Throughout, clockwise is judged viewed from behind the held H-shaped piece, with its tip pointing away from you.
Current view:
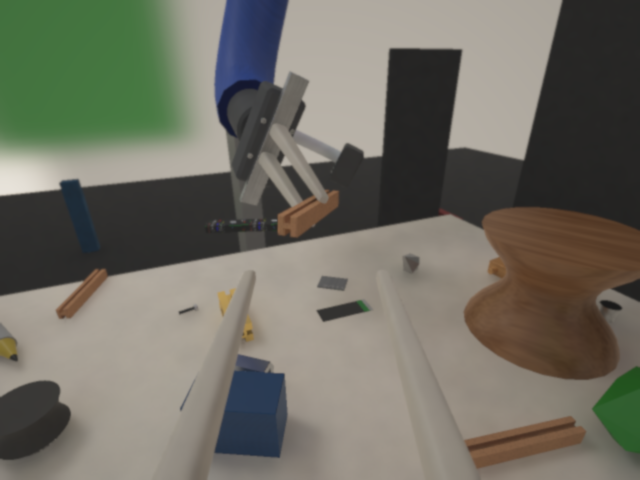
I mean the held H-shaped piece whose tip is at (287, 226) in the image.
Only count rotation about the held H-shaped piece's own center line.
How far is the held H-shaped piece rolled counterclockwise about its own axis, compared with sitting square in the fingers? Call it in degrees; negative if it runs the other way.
-26
